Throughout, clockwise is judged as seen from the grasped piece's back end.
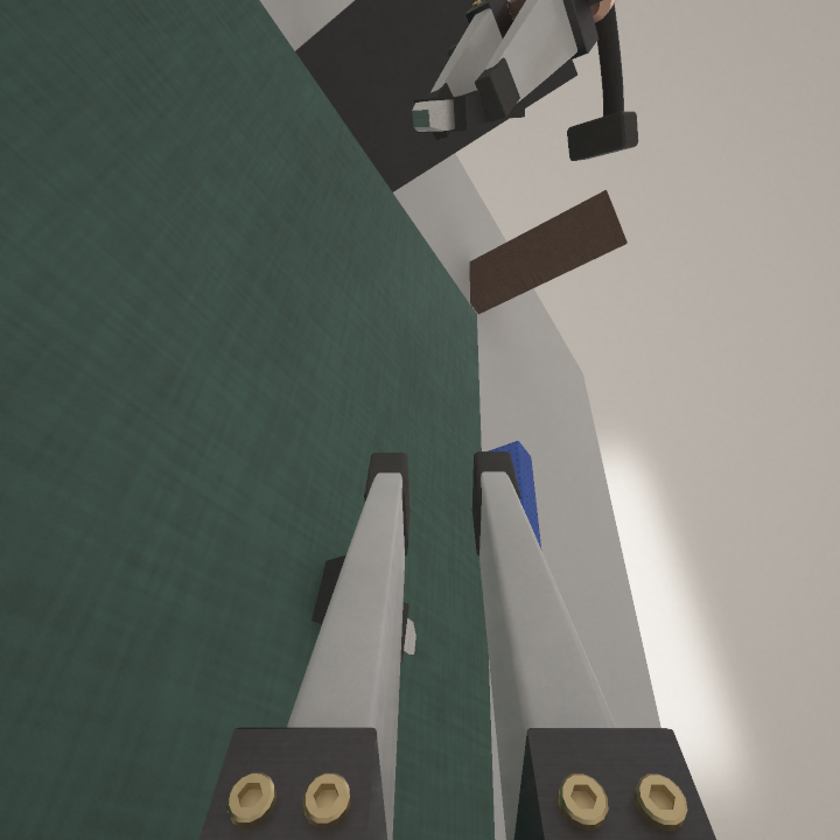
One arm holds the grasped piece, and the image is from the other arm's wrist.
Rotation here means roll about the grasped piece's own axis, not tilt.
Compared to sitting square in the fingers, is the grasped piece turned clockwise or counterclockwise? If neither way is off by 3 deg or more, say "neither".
counterclockwise

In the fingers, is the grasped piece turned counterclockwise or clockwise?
counterclockwise

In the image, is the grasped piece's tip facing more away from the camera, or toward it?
toward
